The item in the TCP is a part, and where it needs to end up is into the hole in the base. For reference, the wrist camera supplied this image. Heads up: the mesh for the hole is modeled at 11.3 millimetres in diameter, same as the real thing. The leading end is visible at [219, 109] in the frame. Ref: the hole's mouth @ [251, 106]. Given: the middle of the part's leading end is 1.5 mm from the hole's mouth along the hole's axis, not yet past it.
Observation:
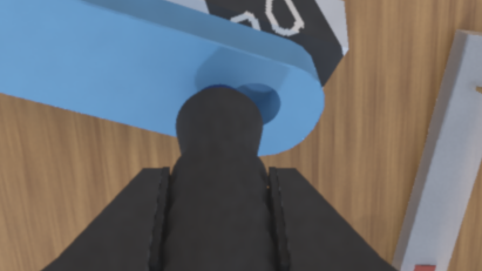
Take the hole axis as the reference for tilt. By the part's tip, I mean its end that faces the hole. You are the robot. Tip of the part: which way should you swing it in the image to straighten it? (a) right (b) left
b
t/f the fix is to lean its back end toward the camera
false
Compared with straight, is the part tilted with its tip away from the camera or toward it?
It's tilted with its tip away from the camera.
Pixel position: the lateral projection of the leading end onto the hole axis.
[252, 111]
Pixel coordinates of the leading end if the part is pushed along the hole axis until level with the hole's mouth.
[218, 104]
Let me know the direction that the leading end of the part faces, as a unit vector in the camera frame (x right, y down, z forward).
[0.00, -0.46, 0.89]
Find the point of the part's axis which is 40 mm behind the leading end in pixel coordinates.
[219, 235]
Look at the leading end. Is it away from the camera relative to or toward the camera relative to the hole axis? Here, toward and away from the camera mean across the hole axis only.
toward
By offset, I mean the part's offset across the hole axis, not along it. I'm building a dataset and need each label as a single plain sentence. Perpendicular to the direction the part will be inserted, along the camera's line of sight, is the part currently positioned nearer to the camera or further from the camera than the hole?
It is positioned nearer to the camera.
